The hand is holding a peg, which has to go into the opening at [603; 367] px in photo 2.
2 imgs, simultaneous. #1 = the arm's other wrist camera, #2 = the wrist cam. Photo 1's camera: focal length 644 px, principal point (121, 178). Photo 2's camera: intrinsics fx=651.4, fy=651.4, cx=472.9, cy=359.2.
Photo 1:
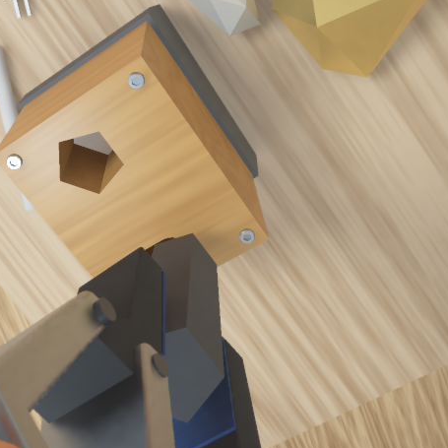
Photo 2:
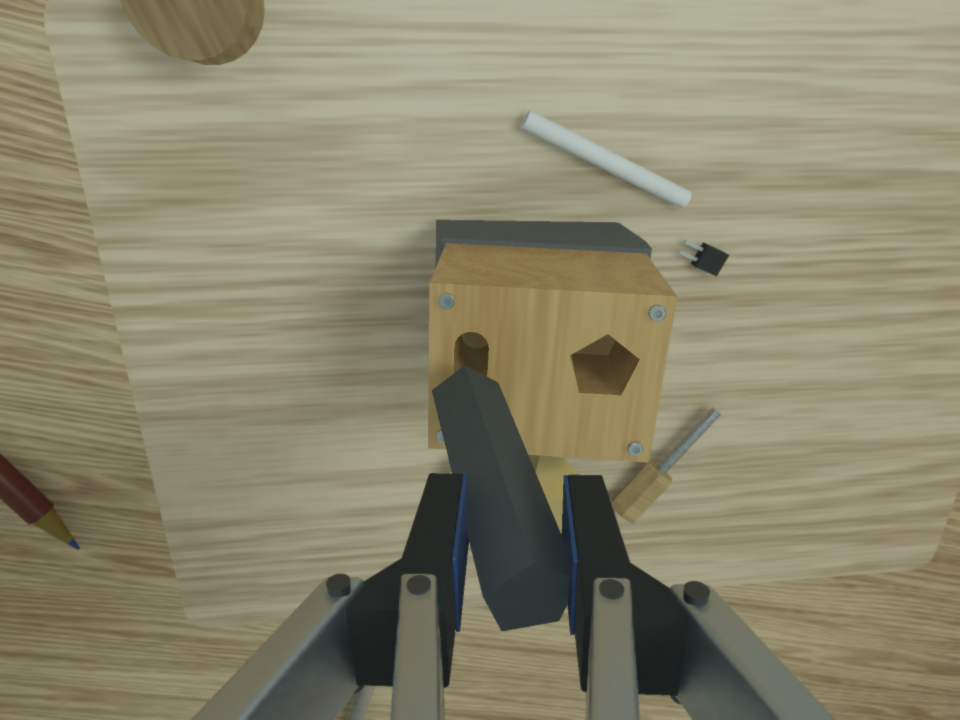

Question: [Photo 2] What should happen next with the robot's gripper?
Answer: Swing the peg's tail end 14 degrees to the left and 8 degrees toward the viewer, pivoting on its leading end. Turn it 4 degrees clockwise, as seen from its tail end. Move the peg 44.6 mm to the right and 2.1 mm toward the viewer. Then guide it straight in.
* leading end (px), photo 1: (182, 264)
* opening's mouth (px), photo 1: (88, 163)
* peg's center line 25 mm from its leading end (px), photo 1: (179, 289)
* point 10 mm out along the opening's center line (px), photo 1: (84, 175)
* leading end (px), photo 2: (465, 395)
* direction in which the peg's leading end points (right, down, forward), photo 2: [-0.19, -0.50, 0.84]
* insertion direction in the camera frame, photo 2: [0.06, -0.40, 0.91]
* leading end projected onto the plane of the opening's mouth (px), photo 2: (467, 381)
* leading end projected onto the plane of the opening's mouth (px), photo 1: (182, 248)
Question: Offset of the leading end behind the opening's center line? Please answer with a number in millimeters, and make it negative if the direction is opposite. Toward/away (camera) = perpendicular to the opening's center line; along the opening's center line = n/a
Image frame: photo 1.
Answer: 28.2
